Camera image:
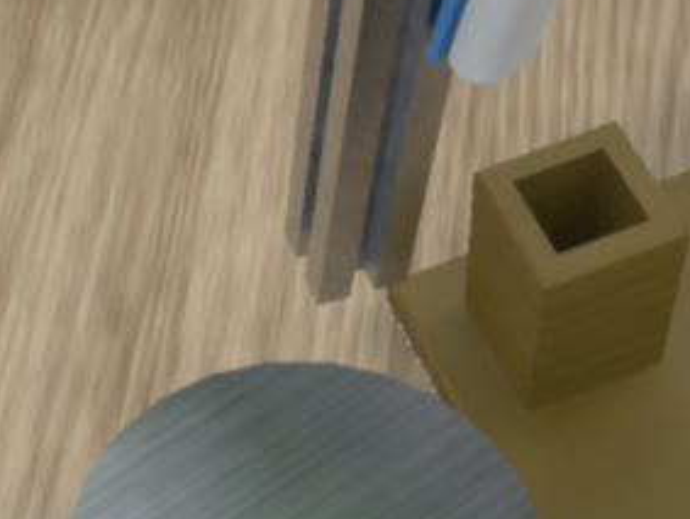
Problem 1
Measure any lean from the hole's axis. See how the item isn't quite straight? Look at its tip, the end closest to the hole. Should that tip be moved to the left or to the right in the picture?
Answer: Right
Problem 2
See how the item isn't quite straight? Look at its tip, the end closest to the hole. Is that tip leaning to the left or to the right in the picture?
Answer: Left
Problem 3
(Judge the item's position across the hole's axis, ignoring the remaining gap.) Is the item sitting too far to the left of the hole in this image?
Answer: Yes
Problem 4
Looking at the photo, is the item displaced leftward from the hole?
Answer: Yes
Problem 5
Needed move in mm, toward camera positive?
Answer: -11 mm
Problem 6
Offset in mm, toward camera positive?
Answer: 11 mm
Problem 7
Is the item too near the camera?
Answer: Yes
